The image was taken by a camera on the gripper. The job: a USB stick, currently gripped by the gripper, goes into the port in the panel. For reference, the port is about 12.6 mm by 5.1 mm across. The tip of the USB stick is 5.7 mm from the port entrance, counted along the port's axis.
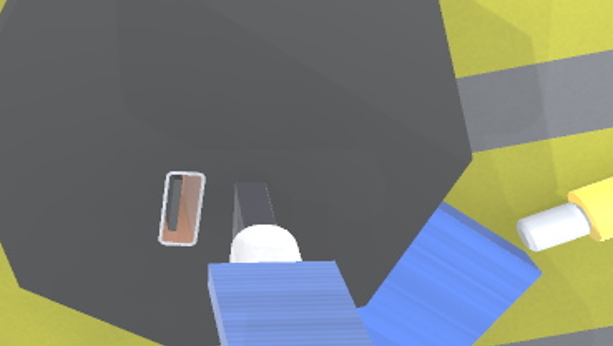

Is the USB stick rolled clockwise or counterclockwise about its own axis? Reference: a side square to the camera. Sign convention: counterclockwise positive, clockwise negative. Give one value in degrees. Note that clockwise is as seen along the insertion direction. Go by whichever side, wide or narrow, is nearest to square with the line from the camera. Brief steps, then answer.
Across its tip, its midline runs from (233, 214) to (263, 215)
Square to the camera, that would run from (233, 217) to (263, 212)
So it's rolled about 12° clockwise
Answer: -12
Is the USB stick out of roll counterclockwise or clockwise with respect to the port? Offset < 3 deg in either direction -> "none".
counterclockwise
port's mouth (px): (181, 209)
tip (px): (248, 215)
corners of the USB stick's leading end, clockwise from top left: (235, 180), (265, 181), (261, 248), (231, 247)
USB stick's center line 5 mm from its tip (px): (253, 239)
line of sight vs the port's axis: 38 deg
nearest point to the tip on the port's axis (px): (186, 234)
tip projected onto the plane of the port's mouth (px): (240, 190)
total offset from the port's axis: 9.7 mm
